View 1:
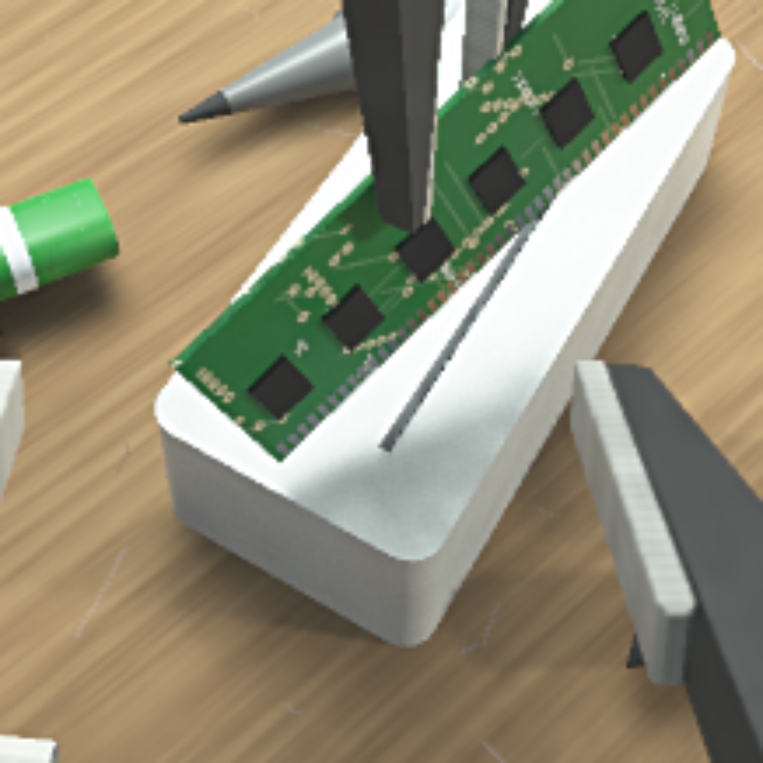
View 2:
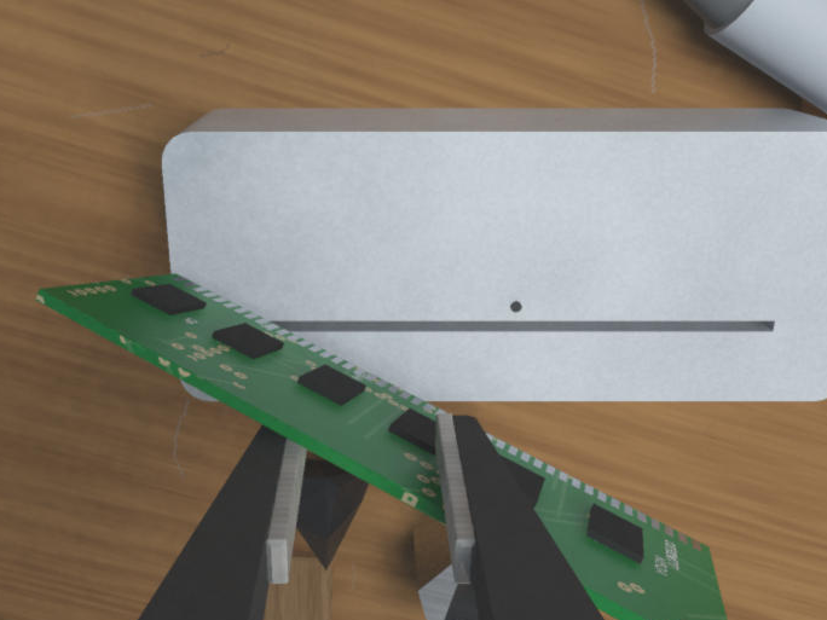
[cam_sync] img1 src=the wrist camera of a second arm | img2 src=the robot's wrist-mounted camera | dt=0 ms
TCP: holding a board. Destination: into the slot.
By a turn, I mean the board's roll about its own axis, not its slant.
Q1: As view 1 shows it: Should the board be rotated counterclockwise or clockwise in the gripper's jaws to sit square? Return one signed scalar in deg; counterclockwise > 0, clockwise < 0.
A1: 24

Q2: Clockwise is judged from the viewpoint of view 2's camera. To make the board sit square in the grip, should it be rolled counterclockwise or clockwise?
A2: counterclockwise

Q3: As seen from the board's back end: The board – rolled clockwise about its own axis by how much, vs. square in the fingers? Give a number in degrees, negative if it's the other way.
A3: 24
